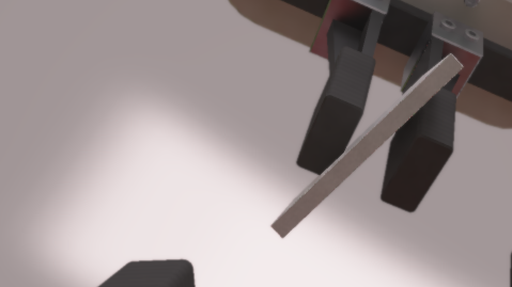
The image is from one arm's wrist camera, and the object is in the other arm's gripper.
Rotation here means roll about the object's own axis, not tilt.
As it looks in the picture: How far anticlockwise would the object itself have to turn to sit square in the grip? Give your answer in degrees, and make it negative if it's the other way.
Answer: +23
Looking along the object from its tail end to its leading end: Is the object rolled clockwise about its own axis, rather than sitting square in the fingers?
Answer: no
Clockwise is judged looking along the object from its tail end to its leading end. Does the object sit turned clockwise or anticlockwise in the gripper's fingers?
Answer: anticlockwise
